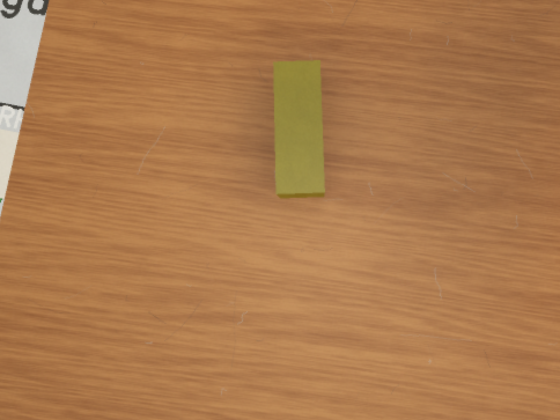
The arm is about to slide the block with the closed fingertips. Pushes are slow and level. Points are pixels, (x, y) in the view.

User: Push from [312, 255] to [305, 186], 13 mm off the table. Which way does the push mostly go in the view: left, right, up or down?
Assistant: up

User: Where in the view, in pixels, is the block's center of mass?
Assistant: [299, 131]

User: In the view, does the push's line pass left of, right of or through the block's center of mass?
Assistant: Through it

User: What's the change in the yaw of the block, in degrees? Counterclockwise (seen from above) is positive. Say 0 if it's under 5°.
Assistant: 0
